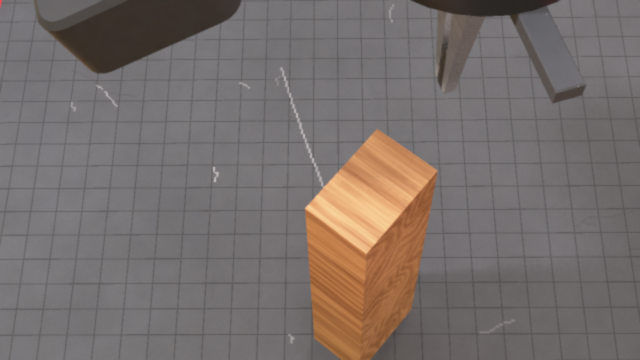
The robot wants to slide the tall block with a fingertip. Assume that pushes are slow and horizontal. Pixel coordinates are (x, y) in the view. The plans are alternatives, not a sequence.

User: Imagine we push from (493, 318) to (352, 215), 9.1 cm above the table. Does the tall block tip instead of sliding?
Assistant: Yes.

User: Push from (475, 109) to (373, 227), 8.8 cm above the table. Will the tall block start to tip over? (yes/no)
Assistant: yes
